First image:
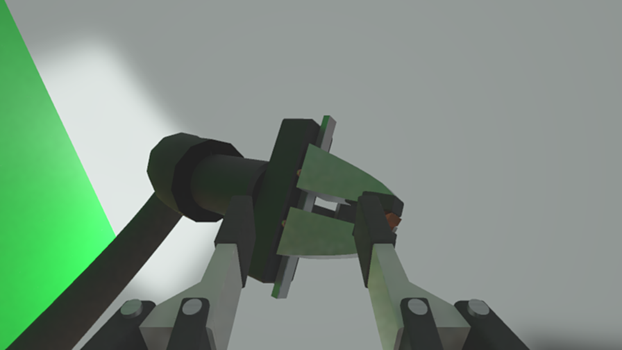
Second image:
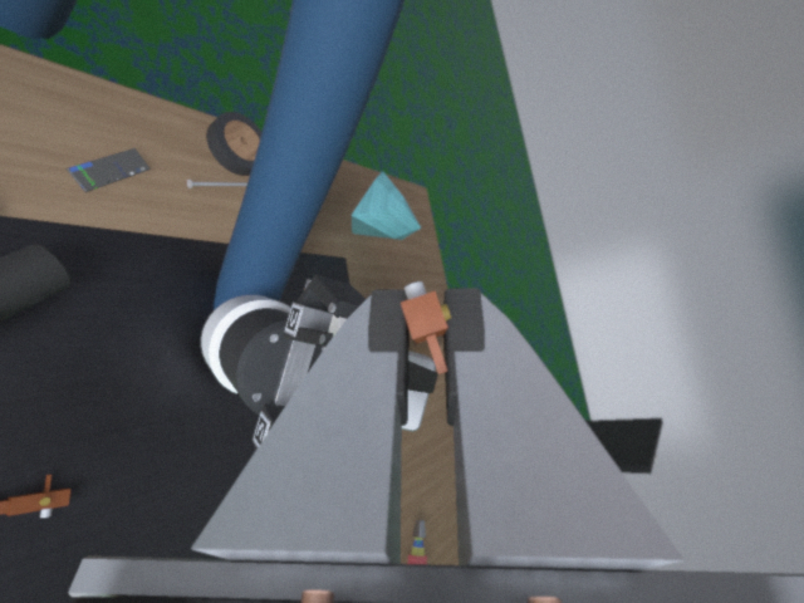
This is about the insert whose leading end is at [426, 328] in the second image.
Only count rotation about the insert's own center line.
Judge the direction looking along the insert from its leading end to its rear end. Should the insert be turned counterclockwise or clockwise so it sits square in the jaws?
Counterclockwise

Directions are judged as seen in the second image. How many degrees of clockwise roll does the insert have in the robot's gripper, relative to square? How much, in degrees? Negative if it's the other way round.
-18

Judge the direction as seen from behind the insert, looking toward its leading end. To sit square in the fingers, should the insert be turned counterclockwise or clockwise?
Clockwise
